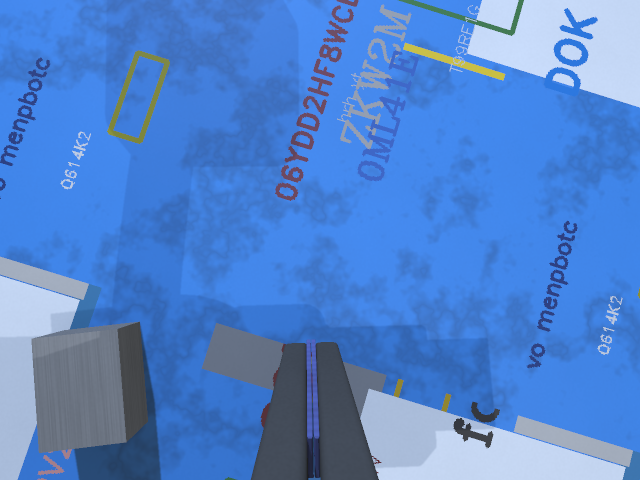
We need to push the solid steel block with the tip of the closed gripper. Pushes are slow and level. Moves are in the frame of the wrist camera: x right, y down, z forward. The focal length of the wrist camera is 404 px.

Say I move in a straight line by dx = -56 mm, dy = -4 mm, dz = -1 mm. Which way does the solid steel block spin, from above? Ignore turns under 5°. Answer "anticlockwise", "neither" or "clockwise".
anticlockwise

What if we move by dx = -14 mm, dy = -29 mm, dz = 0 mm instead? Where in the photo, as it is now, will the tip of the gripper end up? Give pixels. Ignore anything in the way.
(263, 252)

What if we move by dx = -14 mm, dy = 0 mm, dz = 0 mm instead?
(263, 355)
